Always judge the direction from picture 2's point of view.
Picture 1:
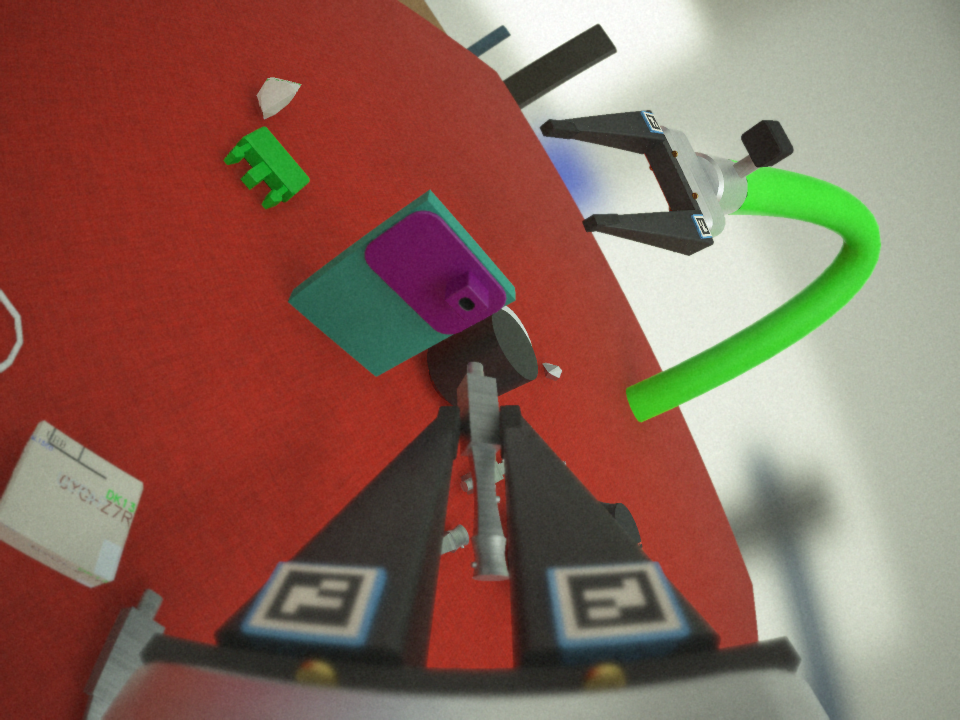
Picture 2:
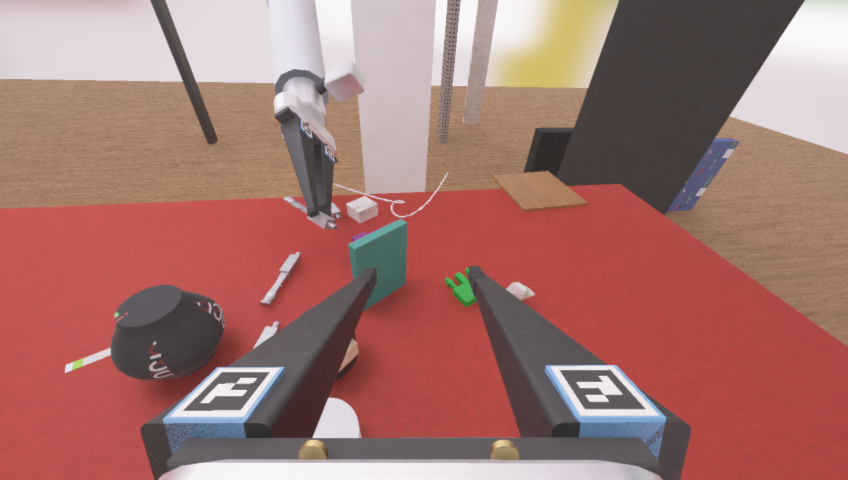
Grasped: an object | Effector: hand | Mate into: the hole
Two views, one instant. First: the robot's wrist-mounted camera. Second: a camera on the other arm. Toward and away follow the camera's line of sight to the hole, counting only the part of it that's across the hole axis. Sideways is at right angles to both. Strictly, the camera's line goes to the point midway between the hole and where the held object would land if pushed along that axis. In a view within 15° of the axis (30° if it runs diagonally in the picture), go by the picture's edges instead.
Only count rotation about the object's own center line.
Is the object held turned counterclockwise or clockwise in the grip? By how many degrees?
24° counterclockwise
